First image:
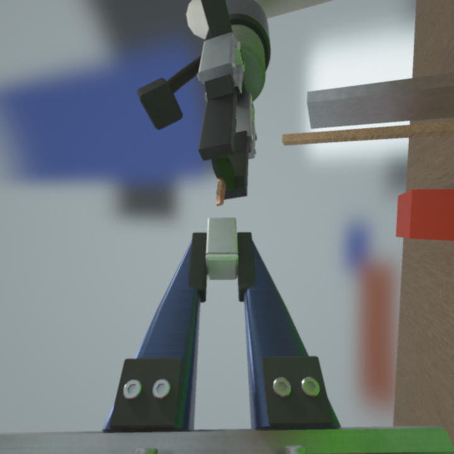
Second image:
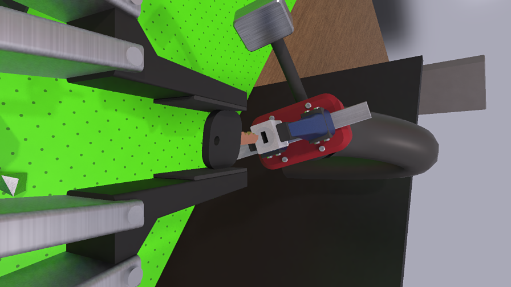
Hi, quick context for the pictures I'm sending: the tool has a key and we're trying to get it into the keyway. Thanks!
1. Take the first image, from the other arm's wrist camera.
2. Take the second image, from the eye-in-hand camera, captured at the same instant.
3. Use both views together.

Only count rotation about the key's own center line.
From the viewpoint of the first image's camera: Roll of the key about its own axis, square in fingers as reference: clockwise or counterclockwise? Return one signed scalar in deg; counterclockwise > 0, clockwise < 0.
8
